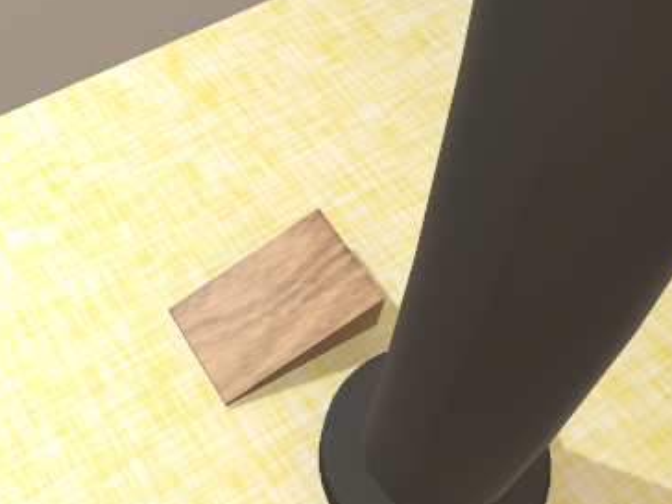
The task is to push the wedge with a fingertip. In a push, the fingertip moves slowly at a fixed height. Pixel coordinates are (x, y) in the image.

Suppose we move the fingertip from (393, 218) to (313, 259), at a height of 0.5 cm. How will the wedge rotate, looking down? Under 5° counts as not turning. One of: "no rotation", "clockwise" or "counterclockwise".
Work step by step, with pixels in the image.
In the image, it goes mostly left.
The center of mass is at (293, 298). Projected to the push's height, it's at (292, 302).
The push's line passes above the center of mass.
Pushing left, above the center of mass, turns it counterclockwise.
Answer: counterclockwise
